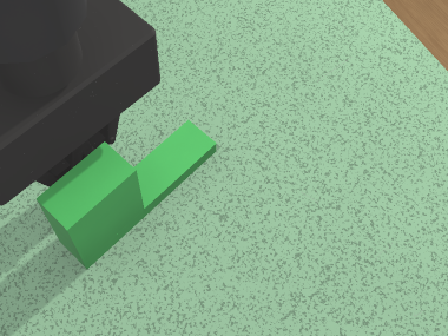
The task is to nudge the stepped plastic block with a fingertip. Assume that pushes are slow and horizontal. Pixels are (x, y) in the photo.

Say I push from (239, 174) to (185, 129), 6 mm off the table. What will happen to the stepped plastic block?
It slides, and turns counterclockwise by about 25° (seen from above).
